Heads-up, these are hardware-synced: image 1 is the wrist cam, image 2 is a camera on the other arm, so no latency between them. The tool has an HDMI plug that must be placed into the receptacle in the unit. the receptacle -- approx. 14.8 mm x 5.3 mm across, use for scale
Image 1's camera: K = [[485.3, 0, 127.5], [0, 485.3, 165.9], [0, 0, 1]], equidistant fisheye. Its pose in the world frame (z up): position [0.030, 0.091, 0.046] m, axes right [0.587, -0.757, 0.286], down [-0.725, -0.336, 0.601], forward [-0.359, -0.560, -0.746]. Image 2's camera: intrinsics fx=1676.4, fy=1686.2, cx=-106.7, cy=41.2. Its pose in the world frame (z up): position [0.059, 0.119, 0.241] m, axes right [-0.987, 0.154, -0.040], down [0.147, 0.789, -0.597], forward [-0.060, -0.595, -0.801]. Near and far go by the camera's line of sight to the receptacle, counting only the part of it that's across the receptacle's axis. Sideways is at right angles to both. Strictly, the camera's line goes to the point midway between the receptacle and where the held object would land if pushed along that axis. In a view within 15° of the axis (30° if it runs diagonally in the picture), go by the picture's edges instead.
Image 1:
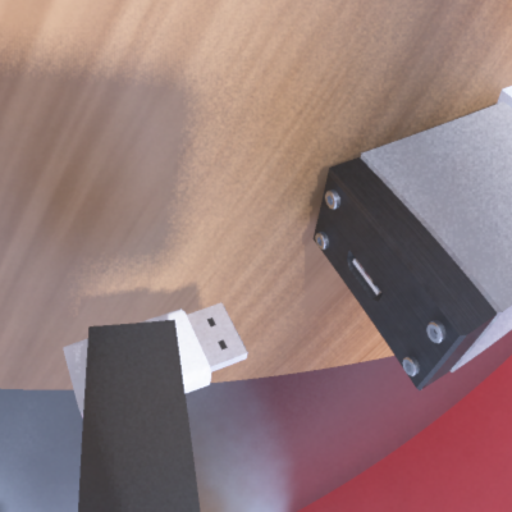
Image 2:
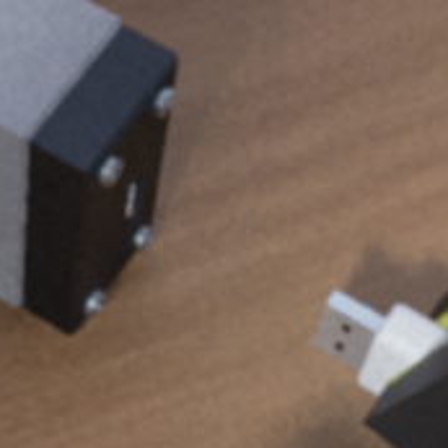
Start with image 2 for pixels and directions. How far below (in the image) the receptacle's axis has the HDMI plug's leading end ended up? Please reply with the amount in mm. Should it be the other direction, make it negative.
+0.3

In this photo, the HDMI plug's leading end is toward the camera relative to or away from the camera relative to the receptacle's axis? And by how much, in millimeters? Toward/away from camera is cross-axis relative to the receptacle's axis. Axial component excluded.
0.2 mm toward

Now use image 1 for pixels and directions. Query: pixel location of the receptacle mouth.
(363, 277)

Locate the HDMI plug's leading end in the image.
(234, 331)

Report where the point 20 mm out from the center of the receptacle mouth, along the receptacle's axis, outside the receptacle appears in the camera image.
(294, 308)

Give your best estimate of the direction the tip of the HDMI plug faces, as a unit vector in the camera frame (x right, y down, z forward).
[0.95, -0.27, 0.14]

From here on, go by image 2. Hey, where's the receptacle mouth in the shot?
(135, 200)

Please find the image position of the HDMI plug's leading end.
(324, 313)

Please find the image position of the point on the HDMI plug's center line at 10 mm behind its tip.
(382, 346)

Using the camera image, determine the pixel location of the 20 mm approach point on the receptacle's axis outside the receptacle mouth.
(240, 261)

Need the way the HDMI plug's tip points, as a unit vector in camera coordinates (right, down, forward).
[-0.81, -0.46, 0.38]

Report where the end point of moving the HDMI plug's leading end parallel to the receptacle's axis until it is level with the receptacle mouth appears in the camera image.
(134, 202)

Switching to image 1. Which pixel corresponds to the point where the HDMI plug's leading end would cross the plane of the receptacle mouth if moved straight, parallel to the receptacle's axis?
(363, 277)
